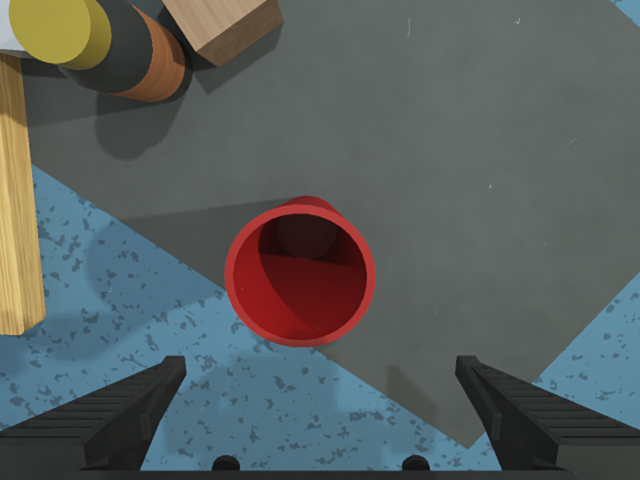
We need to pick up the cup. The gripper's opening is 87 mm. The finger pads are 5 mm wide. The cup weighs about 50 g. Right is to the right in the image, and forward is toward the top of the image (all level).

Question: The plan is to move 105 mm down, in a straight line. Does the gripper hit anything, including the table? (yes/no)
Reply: yes

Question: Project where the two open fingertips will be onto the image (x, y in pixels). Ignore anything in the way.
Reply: (244, 265) and (396, 265)

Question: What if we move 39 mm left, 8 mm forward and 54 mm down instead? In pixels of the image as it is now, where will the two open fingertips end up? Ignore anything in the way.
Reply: (137, 284) and (331, 283)

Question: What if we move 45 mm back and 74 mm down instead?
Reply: (238, 364) and (403, 364)
